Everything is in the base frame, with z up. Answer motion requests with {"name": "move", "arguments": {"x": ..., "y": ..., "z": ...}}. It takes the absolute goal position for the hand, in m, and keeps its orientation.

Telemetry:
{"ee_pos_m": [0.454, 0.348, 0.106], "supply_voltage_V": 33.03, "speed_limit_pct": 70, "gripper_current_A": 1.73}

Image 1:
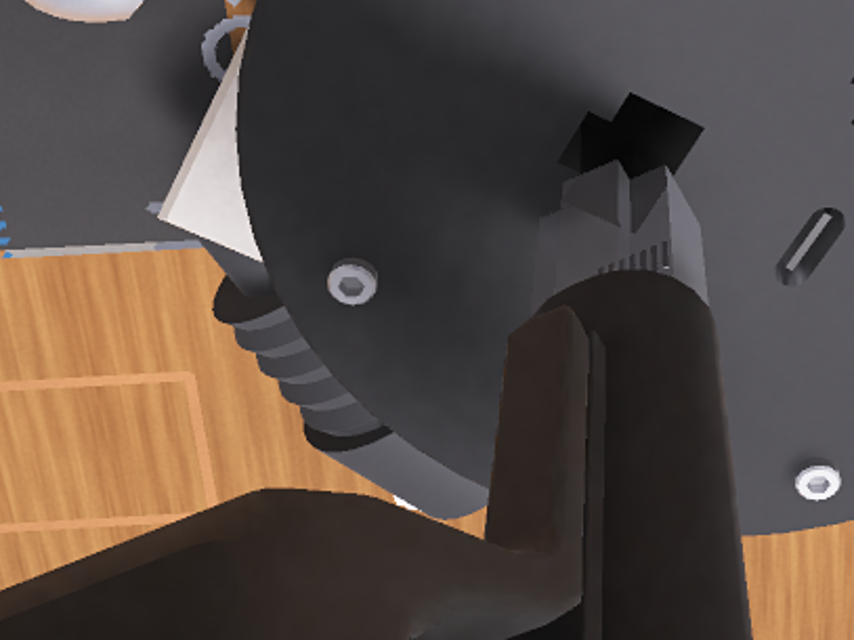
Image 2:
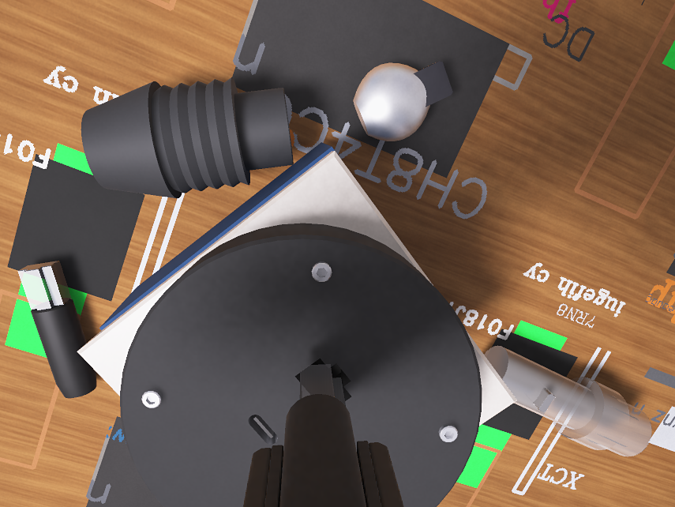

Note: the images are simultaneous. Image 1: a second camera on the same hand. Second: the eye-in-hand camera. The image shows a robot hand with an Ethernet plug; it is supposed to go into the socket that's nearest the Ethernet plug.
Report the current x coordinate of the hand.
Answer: 0.454
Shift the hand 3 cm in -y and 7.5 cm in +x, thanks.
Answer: {"name": "move", "arguments": {"x": 0.529, "y": 0.318, "z": 0.106}}
